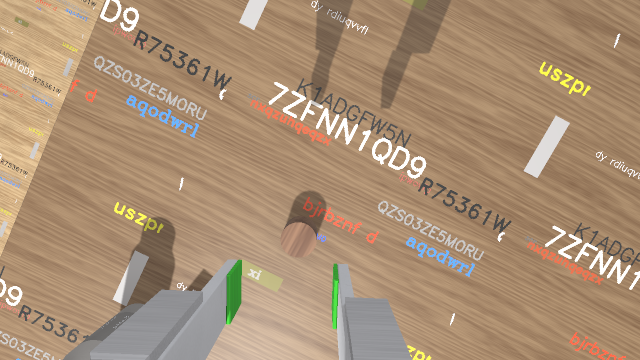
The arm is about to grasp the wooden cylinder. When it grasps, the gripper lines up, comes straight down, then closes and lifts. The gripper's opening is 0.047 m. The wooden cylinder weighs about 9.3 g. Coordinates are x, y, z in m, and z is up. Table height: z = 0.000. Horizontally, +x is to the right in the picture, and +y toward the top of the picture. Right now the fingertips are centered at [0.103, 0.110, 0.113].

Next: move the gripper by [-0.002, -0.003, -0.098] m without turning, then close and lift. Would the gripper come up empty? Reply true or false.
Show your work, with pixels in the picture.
Open fingertips: [270, 234] and [326, 236]
Their height above the table: 0.015 m
Way in: clear.
The fingers overlap it by 0.008 m from their tips.
Width at the pads: 0.028 m
Once gripped, the pads press on it head-on.
Weight: about 9.3 g
Center of mass: [299, 236], 0.001 m horizontally from the middle of where it's gripped
The pads can hold that.
Answer: false

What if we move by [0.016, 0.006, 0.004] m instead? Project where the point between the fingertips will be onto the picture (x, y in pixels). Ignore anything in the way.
[316, 274]

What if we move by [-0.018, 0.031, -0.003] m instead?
[252, 222]

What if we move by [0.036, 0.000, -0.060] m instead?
[348, 246]

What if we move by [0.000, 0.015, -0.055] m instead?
[296, 228]

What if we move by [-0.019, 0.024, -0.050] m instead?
[267, 215]

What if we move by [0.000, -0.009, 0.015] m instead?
[283, 314]

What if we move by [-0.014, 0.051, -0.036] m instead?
[270, 178]
